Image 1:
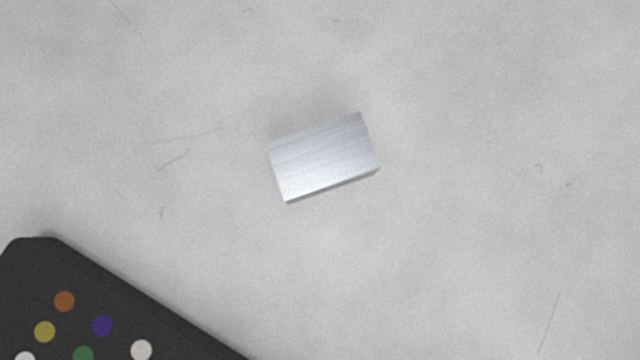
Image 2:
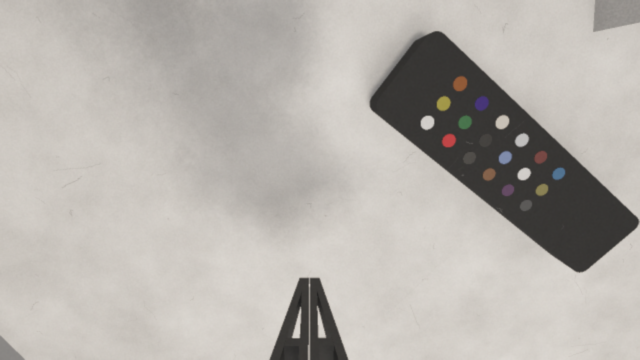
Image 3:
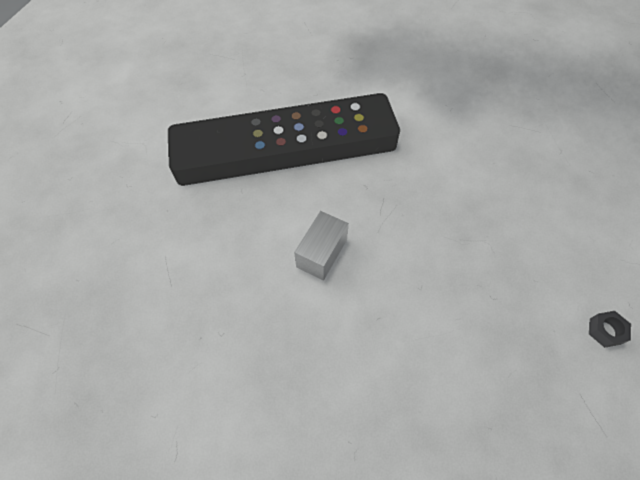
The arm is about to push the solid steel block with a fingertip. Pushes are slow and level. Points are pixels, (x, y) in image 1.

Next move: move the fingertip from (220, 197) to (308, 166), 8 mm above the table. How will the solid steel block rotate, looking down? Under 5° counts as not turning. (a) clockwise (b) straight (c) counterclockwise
b
